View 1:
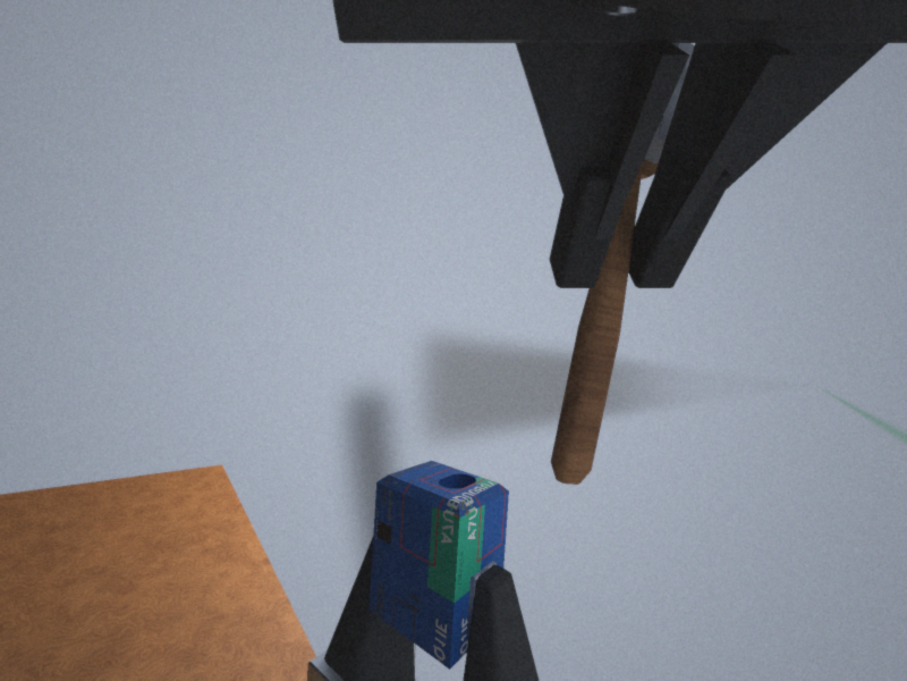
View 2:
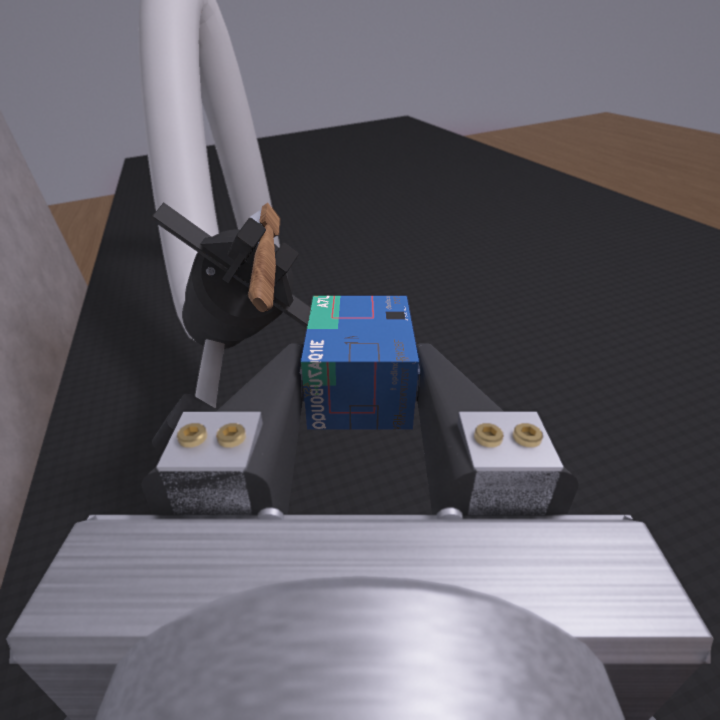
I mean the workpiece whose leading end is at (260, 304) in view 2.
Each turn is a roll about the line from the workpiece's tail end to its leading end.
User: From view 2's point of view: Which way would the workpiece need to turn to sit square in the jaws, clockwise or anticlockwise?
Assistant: anticlockwise
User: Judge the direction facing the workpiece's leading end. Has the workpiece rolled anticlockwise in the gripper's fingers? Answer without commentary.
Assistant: no
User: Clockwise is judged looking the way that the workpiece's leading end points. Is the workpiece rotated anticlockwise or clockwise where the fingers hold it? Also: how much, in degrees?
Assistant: 21° anticlockwise
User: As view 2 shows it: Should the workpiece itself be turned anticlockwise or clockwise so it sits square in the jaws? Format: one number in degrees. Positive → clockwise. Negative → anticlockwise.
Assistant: -21
